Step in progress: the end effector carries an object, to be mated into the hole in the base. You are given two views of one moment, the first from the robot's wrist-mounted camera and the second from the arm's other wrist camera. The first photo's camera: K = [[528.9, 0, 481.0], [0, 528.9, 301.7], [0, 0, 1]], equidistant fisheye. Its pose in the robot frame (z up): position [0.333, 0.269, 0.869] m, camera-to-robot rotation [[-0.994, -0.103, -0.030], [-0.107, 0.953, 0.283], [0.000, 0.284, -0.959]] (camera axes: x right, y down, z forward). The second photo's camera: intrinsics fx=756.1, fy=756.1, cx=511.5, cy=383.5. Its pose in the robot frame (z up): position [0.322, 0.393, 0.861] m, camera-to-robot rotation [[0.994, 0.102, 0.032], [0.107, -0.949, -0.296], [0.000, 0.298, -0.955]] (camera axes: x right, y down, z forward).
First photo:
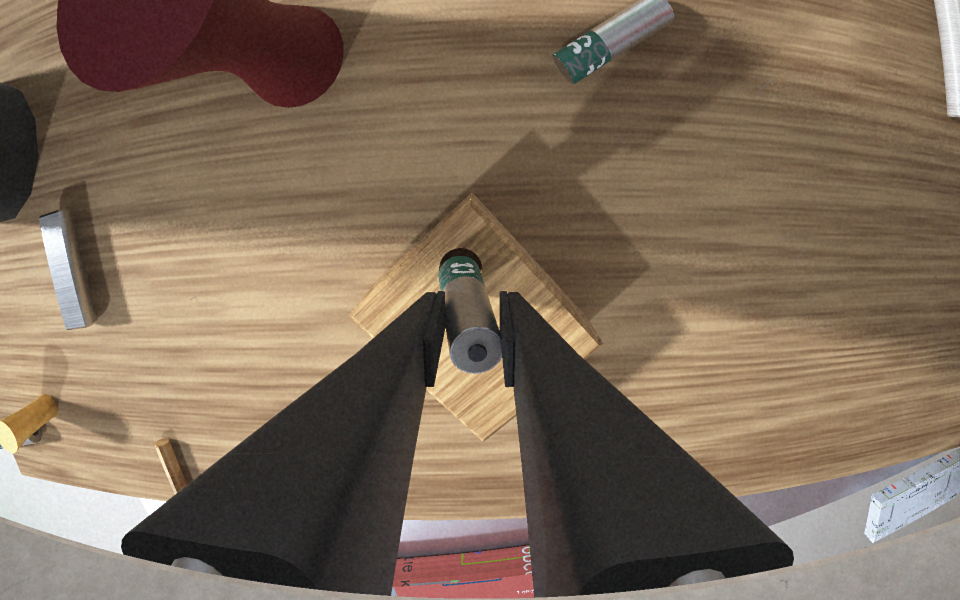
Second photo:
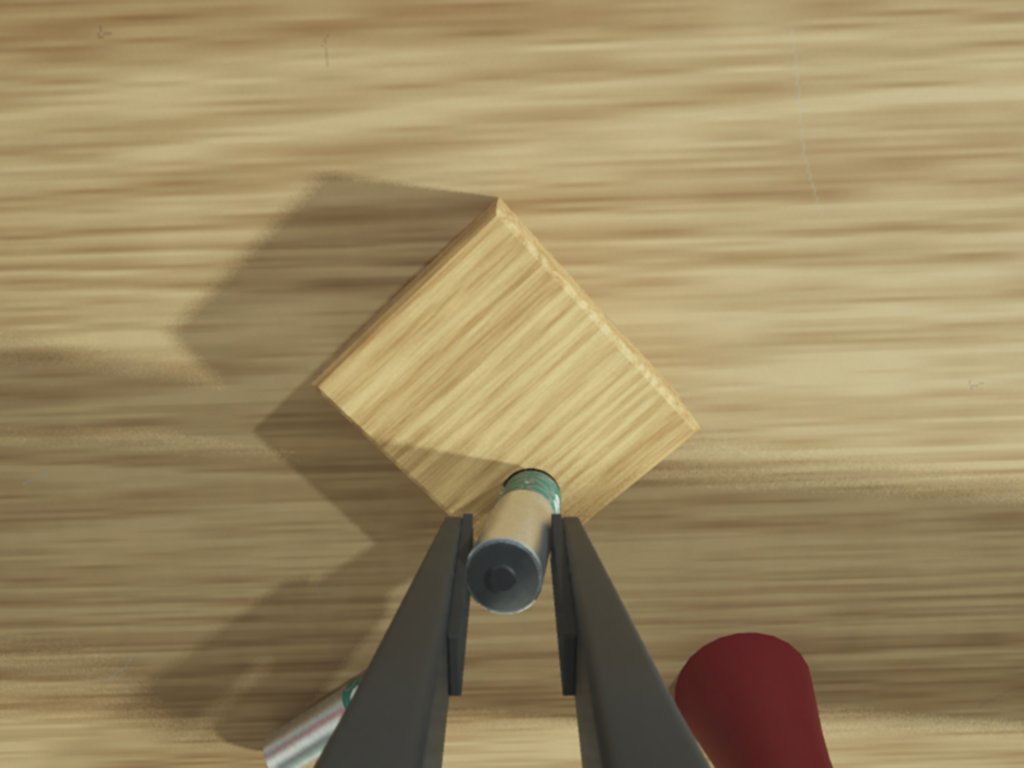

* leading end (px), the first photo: (459, 274)
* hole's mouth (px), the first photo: (460, 269)
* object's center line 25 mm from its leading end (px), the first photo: (466, 307)
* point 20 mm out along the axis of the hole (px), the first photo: (458, 283)
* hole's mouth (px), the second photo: (530, 495)
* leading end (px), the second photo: (531, 499)
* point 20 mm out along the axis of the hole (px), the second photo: (532, 535)
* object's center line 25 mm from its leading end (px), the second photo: (519, 531)
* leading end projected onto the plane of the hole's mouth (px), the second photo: (531, 492)
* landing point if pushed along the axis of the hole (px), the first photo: (459, 272)

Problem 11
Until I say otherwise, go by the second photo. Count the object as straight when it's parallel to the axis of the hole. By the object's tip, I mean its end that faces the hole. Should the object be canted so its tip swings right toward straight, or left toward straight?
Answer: Left

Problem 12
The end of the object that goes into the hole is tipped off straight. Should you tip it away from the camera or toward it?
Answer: toward

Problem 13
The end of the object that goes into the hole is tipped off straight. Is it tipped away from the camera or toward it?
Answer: away

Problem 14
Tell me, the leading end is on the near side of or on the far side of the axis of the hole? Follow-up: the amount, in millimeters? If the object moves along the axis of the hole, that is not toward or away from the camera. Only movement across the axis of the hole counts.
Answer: 1.0 mm to the near side

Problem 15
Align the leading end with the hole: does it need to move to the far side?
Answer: yes

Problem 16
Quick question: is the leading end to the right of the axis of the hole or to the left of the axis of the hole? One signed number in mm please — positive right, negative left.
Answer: 0.3
